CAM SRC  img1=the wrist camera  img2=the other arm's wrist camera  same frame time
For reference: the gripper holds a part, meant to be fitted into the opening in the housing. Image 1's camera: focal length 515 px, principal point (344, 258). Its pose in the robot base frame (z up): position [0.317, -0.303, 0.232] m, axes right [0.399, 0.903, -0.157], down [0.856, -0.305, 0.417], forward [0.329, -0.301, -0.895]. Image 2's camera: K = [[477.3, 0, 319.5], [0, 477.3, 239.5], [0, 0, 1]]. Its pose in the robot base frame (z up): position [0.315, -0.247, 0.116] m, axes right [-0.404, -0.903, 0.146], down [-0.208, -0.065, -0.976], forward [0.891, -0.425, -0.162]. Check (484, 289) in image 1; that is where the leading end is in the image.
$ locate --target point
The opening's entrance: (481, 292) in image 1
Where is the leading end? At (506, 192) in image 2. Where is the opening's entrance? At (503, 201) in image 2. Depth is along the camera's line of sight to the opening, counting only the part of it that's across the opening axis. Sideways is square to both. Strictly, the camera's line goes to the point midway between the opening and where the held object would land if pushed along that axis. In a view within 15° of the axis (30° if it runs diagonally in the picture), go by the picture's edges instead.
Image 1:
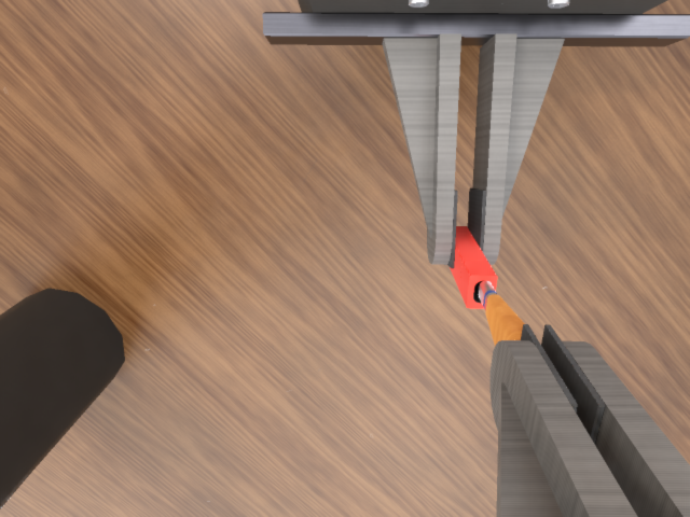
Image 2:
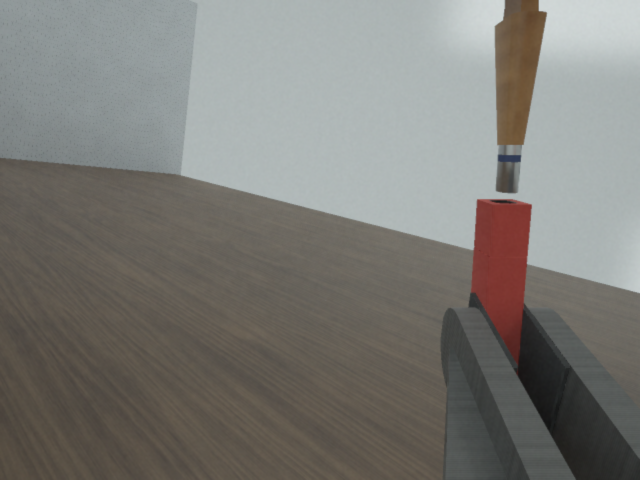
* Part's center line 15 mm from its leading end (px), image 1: (500, 320)
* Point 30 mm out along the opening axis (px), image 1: (516, 361)
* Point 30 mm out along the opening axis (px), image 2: (516, 26)
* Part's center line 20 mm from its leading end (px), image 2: (515, 74)
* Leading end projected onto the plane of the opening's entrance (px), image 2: (505, 202)
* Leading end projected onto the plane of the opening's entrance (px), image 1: (482, 286)

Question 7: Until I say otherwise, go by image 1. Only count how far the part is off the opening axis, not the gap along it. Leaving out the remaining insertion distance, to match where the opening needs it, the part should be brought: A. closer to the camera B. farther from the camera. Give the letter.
B

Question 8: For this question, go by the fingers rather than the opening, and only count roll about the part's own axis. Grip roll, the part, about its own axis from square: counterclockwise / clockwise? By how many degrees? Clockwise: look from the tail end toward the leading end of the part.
0 degrees
